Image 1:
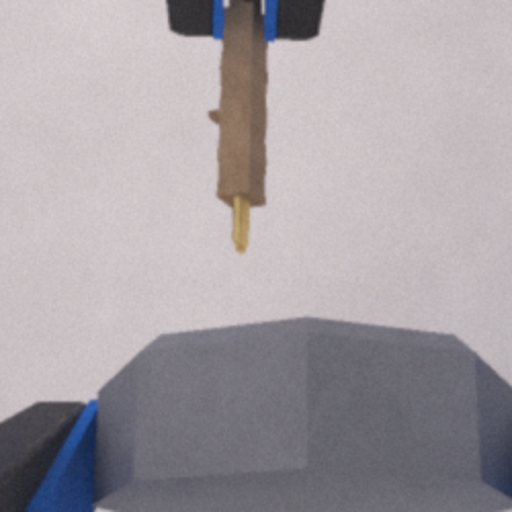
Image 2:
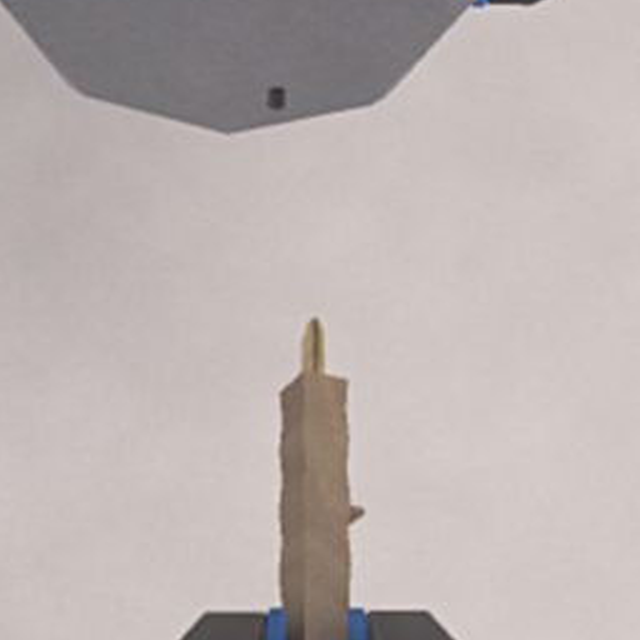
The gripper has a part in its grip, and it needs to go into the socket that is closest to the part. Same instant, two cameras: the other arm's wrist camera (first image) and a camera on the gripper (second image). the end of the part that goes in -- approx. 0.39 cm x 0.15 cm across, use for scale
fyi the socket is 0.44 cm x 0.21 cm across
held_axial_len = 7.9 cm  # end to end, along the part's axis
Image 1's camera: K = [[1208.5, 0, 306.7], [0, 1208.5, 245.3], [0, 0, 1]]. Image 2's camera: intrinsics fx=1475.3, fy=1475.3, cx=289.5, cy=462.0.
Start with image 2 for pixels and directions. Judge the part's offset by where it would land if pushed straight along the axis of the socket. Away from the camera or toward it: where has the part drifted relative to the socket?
Away from it

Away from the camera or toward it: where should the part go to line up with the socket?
Toward it

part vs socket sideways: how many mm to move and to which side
4 mm, left

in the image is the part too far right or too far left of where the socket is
too far right

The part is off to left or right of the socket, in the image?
Right

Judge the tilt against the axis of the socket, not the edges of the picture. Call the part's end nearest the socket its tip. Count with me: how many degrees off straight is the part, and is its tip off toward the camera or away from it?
2.1 degrees, away from the camera.

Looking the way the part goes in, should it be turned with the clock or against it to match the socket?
Against it

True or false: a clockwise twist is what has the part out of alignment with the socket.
True

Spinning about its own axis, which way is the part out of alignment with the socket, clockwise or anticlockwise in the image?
It's out clockwise.
